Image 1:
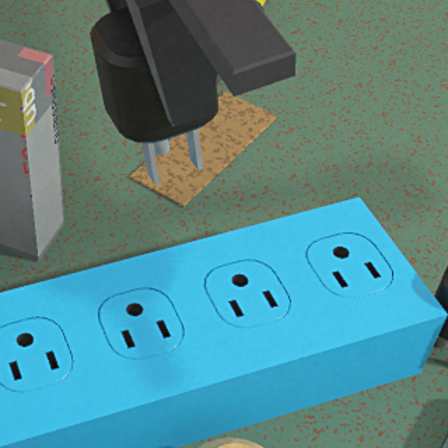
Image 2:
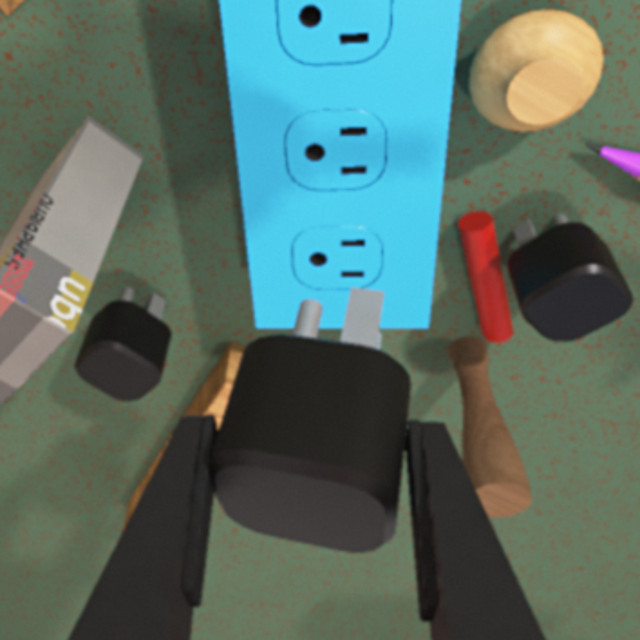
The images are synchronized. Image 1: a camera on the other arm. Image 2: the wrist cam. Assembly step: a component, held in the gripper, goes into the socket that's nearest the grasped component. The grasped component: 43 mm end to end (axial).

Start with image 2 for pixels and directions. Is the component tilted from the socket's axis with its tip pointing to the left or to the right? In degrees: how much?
right, 10 deg
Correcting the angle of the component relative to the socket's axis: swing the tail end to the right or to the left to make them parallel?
right
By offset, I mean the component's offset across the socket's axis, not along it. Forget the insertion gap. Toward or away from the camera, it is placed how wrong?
Too much toward the camera
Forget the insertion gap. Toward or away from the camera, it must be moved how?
Away from the camera
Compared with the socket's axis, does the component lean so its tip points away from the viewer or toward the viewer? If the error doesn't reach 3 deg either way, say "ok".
toward
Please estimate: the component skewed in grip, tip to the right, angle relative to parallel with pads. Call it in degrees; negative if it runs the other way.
10
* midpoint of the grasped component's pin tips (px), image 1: (168, 162)
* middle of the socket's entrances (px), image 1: (140, 322)
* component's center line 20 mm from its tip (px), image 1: (159, 102)
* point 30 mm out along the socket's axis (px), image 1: (142, 265)
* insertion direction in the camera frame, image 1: [0.04, 0.65, 0.76]
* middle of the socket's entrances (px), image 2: (335, 151)
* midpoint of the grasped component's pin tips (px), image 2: (341, 308)
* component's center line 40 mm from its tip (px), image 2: (302, 496)
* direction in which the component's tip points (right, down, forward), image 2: [0.25, -0.70, 0.67]
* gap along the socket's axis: 72.8 mm
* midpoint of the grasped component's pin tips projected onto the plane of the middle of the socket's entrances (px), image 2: (337, 130)
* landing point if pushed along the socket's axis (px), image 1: (159, 318)
